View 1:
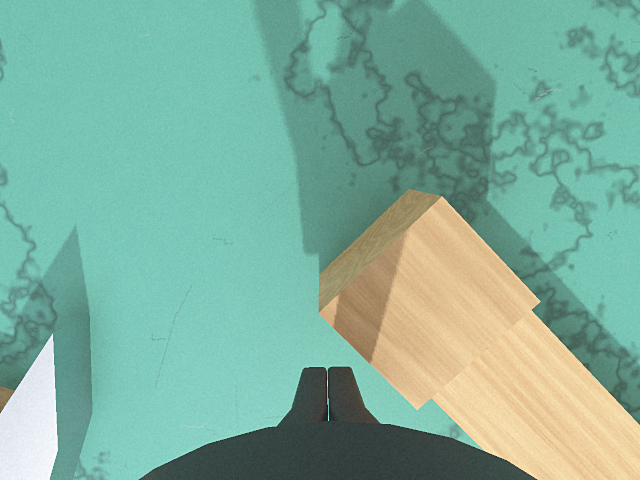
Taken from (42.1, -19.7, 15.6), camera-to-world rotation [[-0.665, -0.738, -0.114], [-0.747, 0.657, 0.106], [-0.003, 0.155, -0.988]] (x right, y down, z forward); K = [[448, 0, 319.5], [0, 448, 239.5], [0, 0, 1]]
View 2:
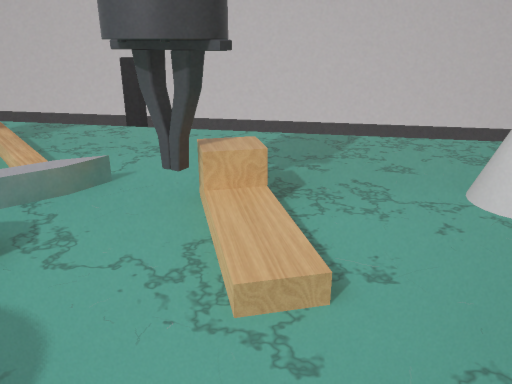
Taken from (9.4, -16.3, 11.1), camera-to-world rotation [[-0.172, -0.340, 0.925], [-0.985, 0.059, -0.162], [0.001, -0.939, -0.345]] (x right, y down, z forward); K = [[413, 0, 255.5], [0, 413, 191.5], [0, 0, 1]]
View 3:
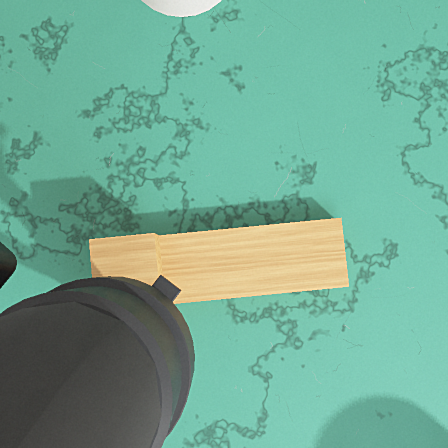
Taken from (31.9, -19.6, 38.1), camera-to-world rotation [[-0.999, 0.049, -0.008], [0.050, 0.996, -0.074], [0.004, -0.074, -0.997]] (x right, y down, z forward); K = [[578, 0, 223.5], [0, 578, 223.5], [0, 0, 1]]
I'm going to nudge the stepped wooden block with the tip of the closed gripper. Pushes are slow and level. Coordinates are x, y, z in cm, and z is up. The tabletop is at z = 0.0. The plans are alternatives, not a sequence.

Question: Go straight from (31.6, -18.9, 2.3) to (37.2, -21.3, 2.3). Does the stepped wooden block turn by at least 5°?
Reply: No.

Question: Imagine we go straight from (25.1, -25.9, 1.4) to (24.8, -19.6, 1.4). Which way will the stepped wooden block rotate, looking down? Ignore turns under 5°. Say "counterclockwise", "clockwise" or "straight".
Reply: clockwise

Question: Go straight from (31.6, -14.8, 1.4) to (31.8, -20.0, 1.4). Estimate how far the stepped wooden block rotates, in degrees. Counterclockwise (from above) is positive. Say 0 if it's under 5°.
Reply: 24

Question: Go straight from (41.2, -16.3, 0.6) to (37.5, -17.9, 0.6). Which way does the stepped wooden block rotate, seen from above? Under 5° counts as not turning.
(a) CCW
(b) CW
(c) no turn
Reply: c

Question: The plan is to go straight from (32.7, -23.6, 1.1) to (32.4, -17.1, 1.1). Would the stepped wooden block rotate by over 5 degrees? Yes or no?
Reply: Yes

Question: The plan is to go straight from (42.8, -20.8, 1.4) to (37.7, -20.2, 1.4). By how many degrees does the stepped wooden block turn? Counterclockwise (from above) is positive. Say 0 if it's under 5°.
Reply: 0

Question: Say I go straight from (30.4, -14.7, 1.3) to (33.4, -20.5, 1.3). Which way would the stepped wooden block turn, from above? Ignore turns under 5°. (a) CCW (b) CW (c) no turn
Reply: a

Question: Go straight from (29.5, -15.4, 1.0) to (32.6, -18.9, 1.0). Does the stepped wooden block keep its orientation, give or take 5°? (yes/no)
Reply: no

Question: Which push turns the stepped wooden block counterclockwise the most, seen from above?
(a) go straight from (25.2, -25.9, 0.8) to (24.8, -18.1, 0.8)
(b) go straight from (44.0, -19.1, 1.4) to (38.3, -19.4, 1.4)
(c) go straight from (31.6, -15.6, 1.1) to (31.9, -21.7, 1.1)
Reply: (c)

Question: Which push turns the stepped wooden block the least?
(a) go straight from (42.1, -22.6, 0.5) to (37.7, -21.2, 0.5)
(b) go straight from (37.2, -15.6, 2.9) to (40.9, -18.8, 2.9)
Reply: (a)

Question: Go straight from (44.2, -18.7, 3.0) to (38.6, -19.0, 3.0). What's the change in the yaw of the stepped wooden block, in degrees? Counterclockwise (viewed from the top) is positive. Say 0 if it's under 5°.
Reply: 0

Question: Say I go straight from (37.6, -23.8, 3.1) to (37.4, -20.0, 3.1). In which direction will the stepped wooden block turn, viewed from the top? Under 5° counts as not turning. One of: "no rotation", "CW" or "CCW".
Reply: CCW

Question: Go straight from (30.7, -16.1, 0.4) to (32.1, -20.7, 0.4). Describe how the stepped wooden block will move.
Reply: It slides, and turns counterclockwise by about 30° (seen from above).
